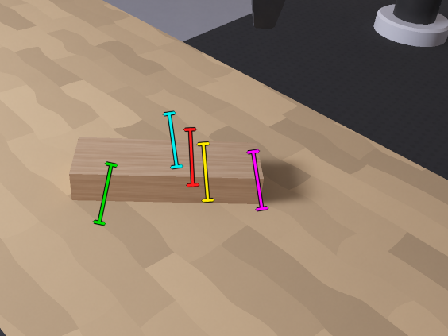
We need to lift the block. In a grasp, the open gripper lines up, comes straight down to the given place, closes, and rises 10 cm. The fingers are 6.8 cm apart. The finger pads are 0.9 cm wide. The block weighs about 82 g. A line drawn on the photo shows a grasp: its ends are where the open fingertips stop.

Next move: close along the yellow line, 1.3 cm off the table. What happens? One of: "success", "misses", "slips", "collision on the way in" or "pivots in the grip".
success
